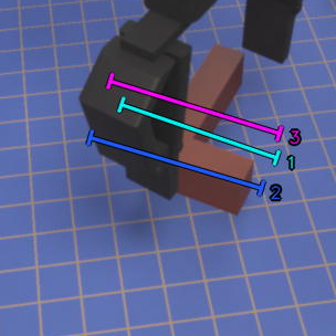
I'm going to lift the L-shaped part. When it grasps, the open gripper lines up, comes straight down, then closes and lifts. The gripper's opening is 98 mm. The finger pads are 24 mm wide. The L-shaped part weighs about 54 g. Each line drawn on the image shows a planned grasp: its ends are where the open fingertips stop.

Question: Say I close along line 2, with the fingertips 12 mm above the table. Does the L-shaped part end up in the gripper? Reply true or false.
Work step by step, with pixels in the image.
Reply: Open fingertips: [90, 137] and [261, 188]
Way in: clear.
The fingers overlap it by 14 mm from their tips.
Width at the pads: 55 mm
Once gripped, the pads press on it head-on.
Weight: about 54 g
Center of mass: [201, 131], 27 mm horizontally from the middle of where it's gripped
The pads can hold that.
Answer: true
